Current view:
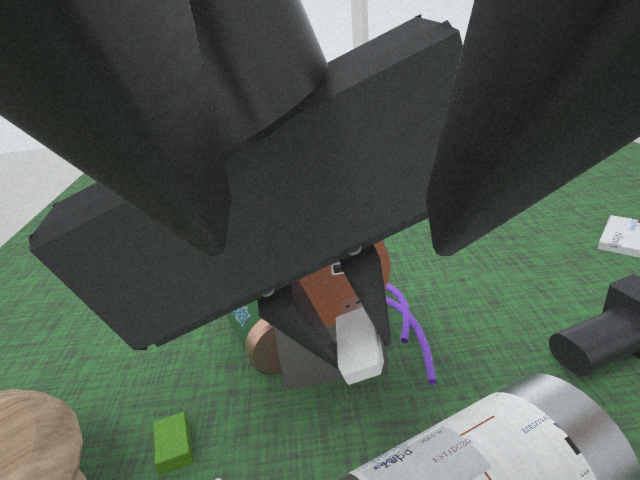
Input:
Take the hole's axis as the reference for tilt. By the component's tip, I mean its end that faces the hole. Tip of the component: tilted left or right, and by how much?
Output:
Right by 9°
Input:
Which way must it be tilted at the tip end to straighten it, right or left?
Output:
left
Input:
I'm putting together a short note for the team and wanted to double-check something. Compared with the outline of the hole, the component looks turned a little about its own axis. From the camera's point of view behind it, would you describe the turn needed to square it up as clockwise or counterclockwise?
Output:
Clockwise
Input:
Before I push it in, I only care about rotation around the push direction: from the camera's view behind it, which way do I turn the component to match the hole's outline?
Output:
Clockwise
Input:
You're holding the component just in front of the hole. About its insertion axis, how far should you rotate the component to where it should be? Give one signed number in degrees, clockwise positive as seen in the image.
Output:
+20°
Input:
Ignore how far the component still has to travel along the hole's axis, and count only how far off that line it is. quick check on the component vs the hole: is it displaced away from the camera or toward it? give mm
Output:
away from the camera, 8 mm
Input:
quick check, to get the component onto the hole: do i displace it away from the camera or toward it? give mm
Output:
toward the camera, 8 mm
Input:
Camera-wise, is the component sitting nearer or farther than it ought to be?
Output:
farther
